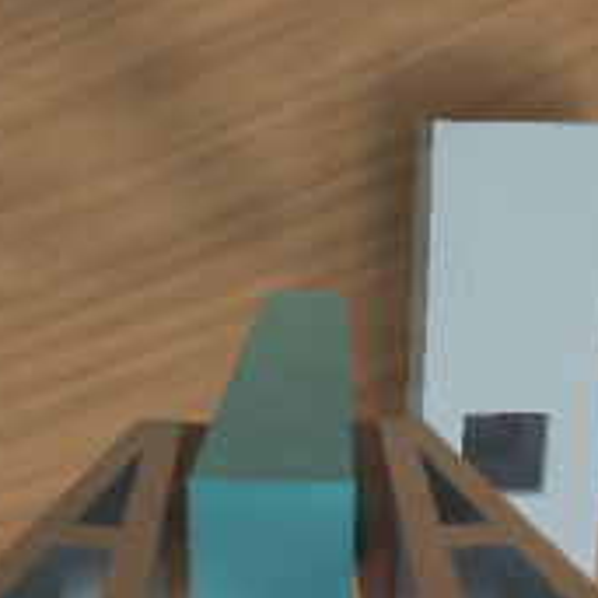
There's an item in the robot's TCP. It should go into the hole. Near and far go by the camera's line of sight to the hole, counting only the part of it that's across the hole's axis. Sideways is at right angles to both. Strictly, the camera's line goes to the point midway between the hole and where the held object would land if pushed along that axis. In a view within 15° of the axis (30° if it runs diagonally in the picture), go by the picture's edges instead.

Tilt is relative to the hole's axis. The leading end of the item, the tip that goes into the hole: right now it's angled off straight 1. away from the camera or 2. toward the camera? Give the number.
1
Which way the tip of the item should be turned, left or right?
It should be turned to the left.
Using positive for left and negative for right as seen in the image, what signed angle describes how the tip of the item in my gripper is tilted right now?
-1.9°
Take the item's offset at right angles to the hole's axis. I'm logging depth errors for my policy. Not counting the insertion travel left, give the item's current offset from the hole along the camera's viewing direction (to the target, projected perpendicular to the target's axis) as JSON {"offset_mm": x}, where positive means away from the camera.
{"offset_mm": -31.0}
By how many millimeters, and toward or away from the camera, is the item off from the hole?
31.0 mm toward the camera.
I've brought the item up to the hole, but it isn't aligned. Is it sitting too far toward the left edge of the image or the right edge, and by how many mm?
The left edge, 20.8 mm
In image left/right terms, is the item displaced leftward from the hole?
Yes
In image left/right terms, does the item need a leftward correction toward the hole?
No
